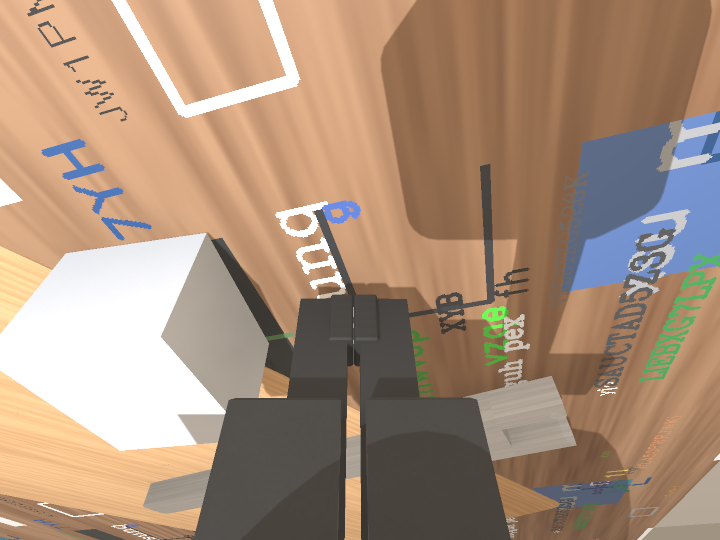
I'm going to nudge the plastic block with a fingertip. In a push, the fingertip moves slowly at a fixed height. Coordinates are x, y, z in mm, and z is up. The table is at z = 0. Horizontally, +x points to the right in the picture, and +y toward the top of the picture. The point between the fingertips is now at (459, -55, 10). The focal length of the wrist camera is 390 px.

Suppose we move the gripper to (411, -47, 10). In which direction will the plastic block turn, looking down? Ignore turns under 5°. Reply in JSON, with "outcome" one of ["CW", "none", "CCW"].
{"outcome": "CCW"}

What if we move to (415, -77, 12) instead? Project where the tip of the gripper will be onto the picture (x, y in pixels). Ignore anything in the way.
(219, 359)

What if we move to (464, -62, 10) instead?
(372, 323)

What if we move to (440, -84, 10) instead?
(297, 365)

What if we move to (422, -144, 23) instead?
(268, 472)
